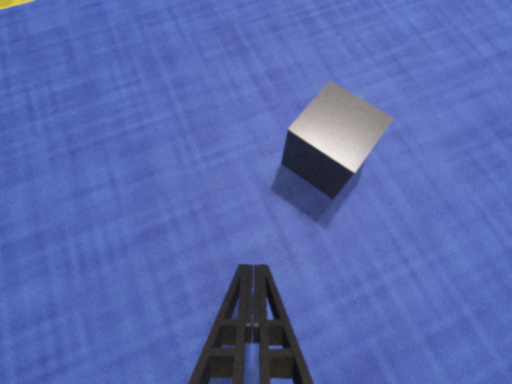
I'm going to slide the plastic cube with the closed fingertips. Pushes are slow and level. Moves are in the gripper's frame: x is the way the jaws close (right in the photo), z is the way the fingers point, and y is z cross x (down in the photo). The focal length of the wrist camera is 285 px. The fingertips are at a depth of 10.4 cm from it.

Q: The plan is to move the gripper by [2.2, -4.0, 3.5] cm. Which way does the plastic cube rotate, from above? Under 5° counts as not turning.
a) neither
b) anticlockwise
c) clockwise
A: c
